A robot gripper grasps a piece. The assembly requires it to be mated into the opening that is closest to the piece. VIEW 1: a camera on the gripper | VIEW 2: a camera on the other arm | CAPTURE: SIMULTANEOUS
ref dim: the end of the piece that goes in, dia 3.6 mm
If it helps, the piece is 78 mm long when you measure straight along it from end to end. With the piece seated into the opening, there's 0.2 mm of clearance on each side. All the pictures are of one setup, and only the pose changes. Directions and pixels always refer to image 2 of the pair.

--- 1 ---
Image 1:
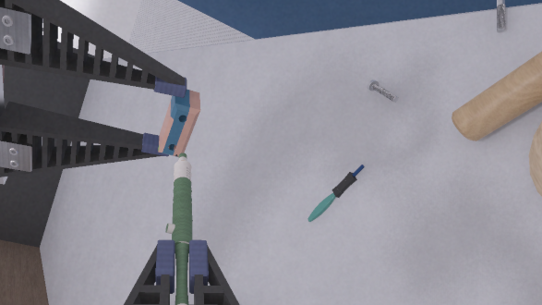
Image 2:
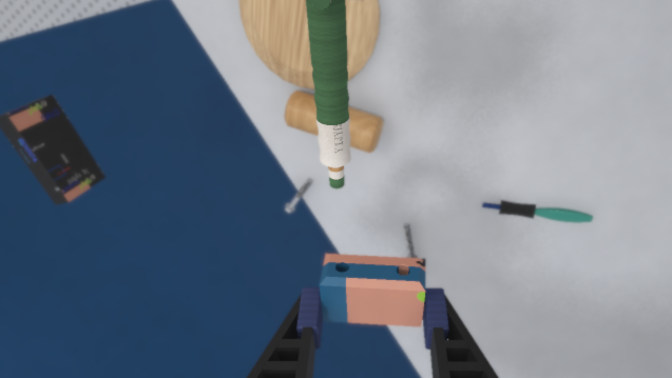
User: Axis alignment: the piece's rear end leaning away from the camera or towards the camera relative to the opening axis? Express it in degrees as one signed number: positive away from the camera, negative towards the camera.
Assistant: 0
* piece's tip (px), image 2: [337, 184]
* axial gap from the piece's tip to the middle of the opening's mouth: 29.0 mm

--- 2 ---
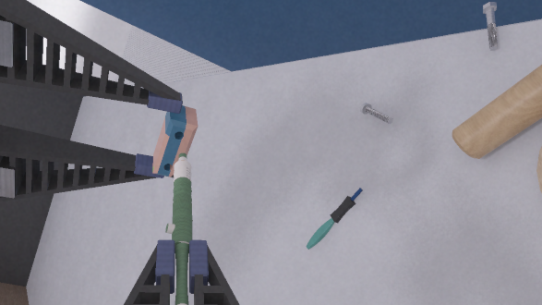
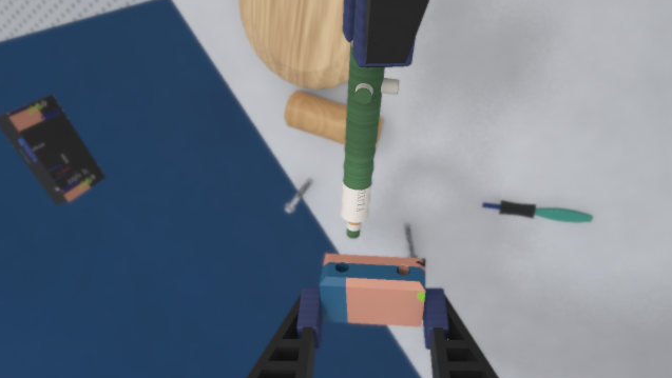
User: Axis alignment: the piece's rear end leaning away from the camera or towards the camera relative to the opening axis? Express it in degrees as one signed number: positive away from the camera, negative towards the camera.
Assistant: -1
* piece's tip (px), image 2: [353, 234]
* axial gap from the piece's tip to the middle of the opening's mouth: 10.7 mm

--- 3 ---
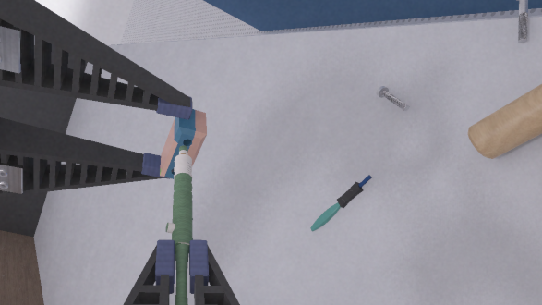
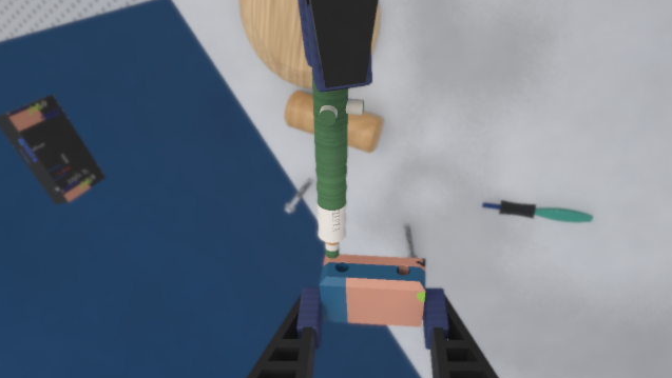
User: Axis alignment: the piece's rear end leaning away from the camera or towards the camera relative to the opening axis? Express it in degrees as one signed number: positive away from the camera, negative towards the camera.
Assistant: 0
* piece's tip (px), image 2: [332, 254]
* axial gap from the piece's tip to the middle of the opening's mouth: 7.5 mm

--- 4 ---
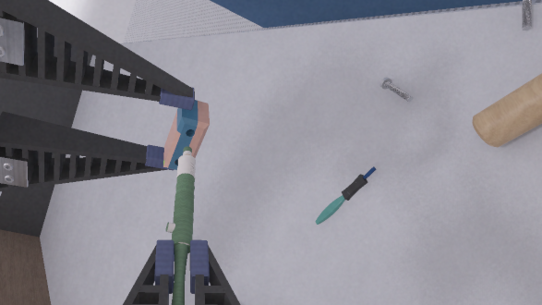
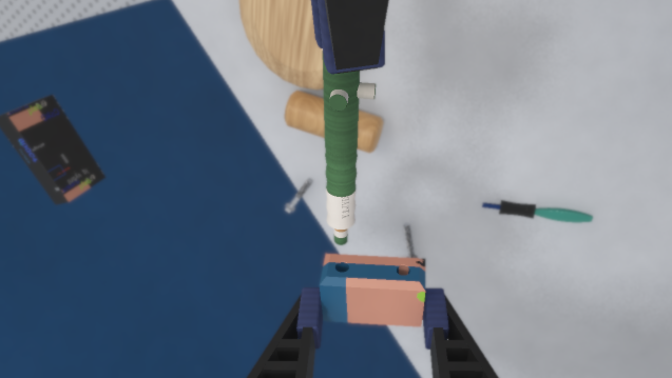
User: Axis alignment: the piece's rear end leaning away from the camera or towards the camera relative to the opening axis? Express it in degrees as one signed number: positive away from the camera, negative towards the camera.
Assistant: -2
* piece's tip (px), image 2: [340, 240]
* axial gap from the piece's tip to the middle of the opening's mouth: 11.4 mm

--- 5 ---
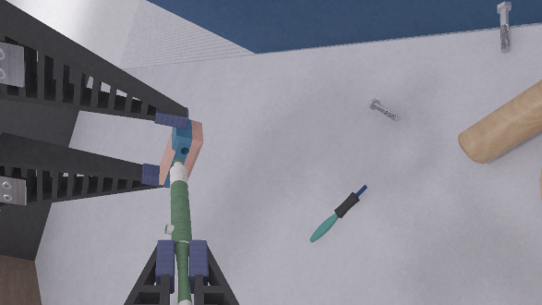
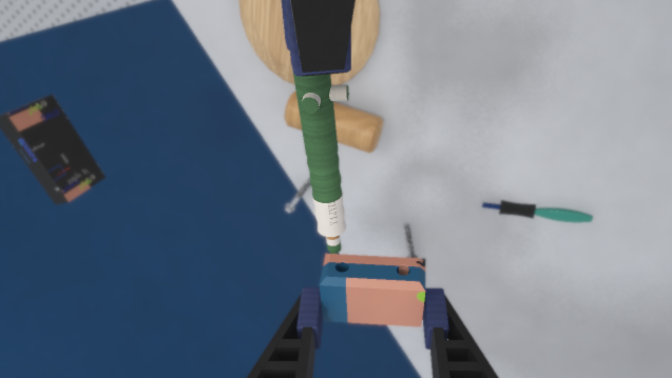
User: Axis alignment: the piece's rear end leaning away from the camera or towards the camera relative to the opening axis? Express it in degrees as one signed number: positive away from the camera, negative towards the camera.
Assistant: +1
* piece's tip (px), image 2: [334, 249]
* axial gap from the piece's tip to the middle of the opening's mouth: 10.6 mm
